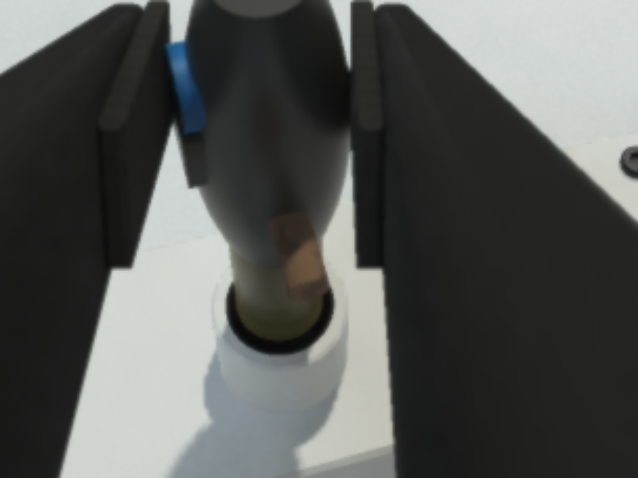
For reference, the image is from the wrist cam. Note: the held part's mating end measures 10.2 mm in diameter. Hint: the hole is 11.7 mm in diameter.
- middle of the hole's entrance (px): [279, 303]
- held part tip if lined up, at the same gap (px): [279, 301]
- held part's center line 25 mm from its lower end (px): [272, 192]
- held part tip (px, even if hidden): [279, 301]
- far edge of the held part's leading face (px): [277, 263]
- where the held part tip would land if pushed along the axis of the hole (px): [279, 303]

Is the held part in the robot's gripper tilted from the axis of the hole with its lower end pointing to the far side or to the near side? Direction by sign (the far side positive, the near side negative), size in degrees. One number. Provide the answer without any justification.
0
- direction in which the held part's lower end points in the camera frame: [0.00, 0.63, 0.78]
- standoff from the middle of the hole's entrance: 0.7 mm

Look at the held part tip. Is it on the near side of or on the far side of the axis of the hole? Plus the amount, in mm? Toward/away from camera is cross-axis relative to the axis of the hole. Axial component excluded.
0.0 mm
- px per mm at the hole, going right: 8.5
